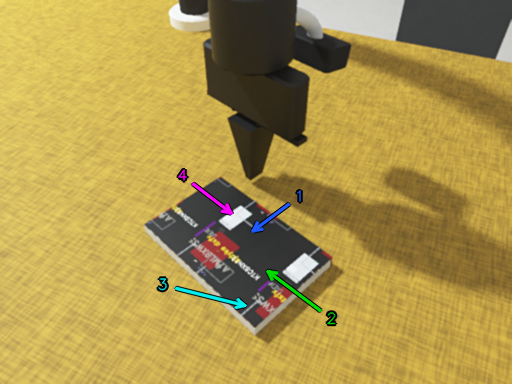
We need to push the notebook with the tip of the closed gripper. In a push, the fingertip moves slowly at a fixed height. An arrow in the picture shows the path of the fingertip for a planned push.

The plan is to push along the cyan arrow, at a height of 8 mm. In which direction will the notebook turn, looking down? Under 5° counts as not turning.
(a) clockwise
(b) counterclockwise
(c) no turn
b
